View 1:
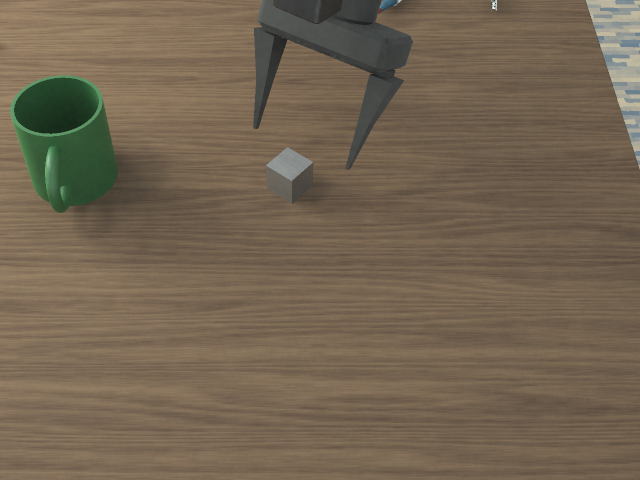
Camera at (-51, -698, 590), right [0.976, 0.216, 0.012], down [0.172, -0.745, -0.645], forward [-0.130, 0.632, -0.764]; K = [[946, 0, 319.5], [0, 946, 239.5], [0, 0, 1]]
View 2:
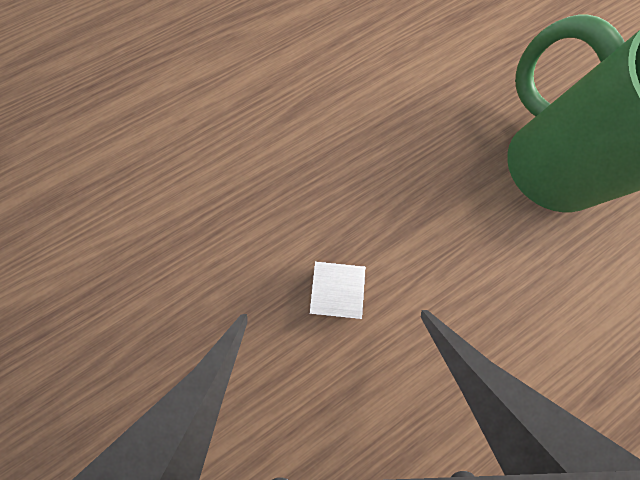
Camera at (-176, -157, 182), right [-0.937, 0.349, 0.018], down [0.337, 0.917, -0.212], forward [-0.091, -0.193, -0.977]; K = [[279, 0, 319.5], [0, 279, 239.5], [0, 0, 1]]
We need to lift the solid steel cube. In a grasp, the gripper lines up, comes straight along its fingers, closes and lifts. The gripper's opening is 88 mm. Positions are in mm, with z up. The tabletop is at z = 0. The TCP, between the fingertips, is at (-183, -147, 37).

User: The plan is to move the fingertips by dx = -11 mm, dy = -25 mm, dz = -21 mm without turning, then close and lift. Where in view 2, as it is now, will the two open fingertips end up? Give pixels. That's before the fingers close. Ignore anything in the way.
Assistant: (261, 267) and (407, 265)

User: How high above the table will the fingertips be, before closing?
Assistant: 15 mm

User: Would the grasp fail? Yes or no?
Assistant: No
